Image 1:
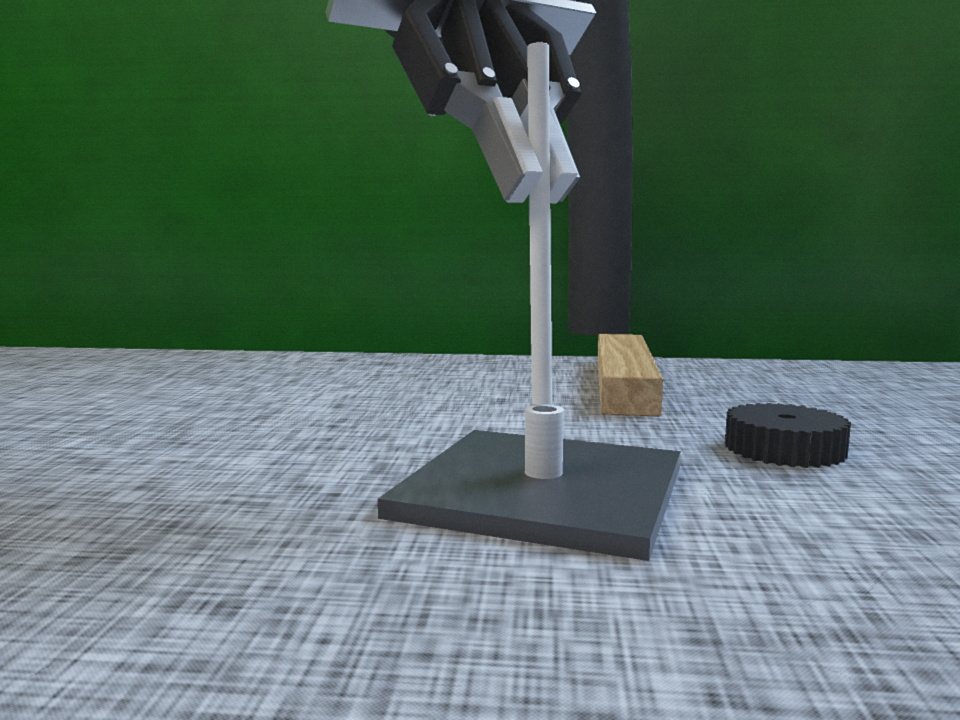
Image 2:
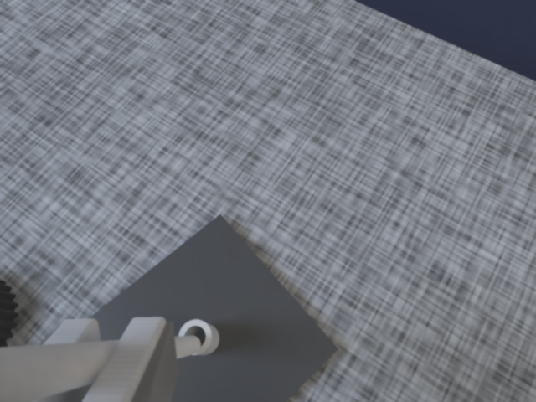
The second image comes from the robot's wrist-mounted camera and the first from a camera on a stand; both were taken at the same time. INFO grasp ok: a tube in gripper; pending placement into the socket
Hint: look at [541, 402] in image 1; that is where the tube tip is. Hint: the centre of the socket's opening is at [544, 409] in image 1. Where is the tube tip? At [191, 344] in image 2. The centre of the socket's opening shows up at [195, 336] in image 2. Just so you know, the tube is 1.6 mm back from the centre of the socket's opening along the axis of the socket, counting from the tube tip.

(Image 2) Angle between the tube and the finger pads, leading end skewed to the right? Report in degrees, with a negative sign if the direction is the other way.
0.4
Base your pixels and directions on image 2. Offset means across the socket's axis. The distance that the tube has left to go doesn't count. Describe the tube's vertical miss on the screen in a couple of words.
Too far down
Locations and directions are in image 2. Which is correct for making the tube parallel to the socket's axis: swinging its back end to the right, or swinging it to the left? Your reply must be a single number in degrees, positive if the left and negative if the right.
-0.3
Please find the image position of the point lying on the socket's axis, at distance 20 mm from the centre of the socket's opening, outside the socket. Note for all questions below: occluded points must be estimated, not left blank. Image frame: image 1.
[545, 354]
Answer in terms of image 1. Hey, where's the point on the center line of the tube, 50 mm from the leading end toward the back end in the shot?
[540, 265]
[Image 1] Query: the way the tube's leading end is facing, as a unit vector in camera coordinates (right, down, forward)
[0.02, 0.99, 0.14]
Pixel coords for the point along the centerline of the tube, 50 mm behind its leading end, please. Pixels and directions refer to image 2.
[155, 351]
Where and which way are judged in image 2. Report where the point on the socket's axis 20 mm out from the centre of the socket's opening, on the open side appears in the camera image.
[184, 334]
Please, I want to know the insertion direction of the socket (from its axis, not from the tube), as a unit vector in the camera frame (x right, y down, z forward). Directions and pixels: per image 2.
[0.02, 0.39, 0.92]
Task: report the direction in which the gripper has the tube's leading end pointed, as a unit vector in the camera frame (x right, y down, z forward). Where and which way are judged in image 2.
[0.02, 0.33, 0.94]
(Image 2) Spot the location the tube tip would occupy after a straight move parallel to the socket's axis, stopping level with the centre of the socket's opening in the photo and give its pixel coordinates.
[192, 344]
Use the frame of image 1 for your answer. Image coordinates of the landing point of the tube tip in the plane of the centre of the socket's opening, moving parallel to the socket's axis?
[541, 406]
